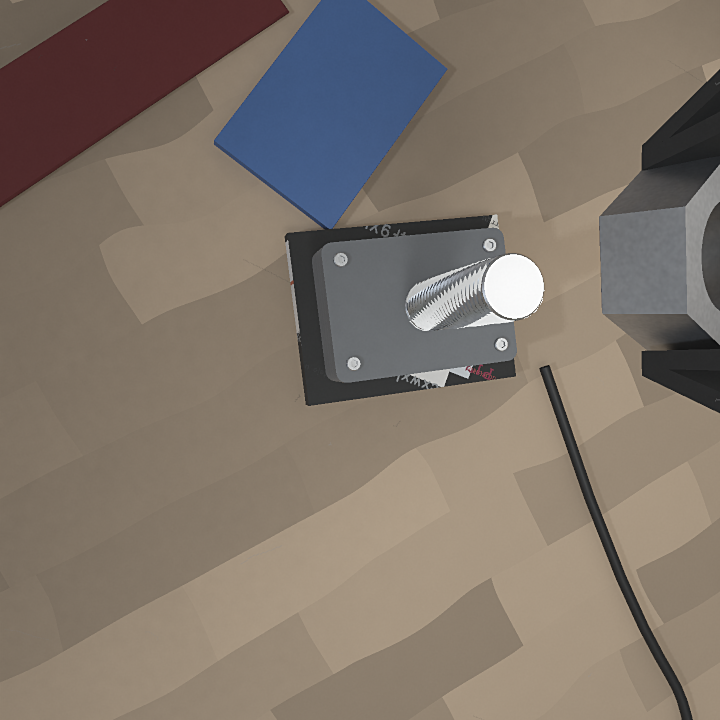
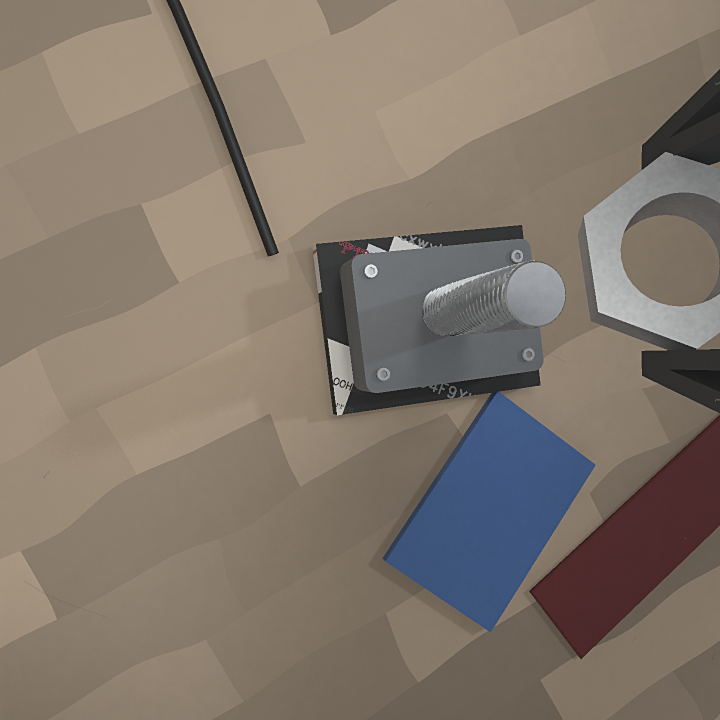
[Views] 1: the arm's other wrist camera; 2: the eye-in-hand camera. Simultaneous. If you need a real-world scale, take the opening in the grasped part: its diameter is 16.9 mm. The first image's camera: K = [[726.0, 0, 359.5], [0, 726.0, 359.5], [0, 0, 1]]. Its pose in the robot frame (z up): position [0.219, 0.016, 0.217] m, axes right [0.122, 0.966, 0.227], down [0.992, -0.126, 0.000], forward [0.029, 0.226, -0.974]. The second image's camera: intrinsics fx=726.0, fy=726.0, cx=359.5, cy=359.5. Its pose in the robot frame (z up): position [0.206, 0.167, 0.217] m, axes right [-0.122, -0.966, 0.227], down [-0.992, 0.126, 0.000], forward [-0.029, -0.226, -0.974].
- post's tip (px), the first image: (514, 286)
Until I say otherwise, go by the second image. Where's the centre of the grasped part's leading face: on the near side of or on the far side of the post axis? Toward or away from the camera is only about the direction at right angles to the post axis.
near side
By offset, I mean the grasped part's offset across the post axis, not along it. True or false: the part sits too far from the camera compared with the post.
False
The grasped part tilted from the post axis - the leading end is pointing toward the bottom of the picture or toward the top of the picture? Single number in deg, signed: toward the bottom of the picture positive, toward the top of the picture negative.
8
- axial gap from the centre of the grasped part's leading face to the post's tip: 47.1 mm
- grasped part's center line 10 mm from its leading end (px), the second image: (676, 253)
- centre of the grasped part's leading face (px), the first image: (643, 261)
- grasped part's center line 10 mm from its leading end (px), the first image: (704, 257)
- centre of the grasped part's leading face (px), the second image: (664, 265)
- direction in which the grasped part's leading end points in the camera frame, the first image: [-0.63, -0.05, 0.77]
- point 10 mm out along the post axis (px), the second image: (558, 289)
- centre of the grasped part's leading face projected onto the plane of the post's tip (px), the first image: (517, 288)
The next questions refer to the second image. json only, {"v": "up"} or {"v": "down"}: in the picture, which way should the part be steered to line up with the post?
{"v": "down"}
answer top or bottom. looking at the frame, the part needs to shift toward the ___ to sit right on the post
bottom
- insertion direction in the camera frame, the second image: [-0.23, 0.00, 0.97]
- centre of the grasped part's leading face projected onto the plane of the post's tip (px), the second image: (533, 291)
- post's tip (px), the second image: (536, 293)
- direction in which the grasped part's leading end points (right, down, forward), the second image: [0.22, 0.05, 0.97]
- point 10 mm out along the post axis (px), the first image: (534, 281)
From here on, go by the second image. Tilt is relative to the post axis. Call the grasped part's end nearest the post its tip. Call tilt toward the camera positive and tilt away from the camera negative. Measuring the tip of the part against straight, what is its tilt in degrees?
-25°
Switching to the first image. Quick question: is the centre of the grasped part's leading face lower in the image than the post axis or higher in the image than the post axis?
lower
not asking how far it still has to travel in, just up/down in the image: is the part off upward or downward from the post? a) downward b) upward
a
